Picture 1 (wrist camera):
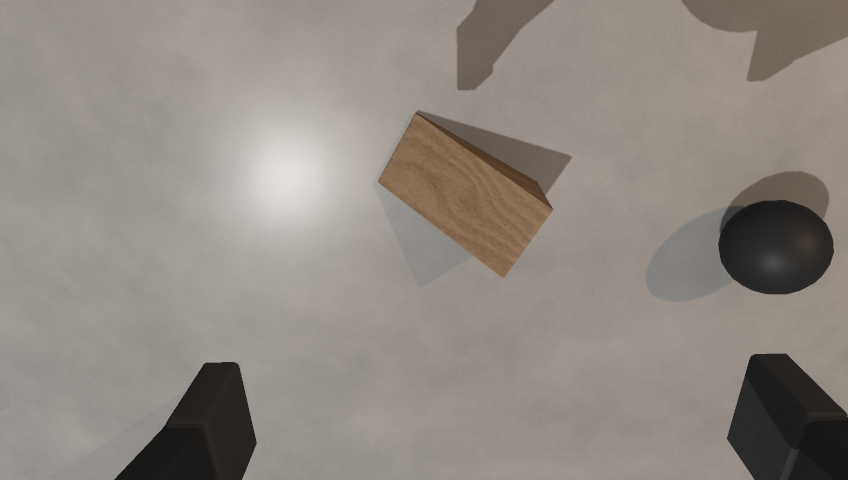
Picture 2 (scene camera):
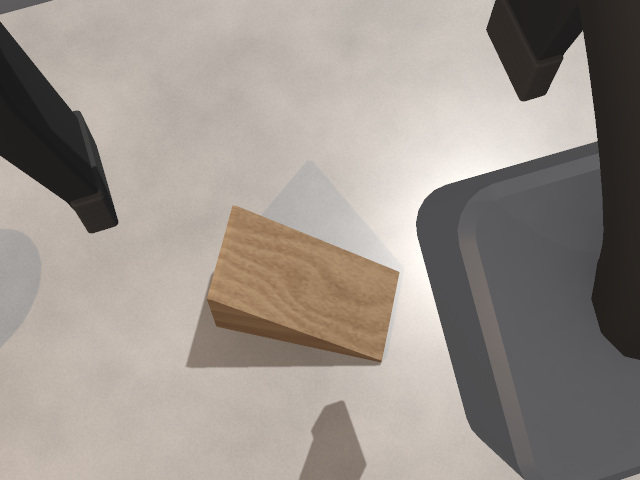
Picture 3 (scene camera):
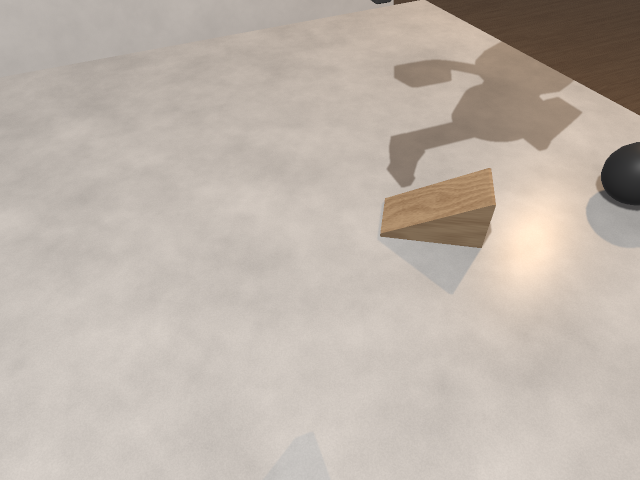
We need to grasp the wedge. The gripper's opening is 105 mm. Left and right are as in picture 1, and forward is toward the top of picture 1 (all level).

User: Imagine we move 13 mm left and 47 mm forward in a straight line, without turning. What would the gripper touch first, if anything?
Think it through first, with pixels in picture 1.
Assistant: Path of the gripper's tip: (489, 401) to (427, 193)
Height above the table: 158 mm to 158 mm
Nothing is in the way.
Answer: Nothing
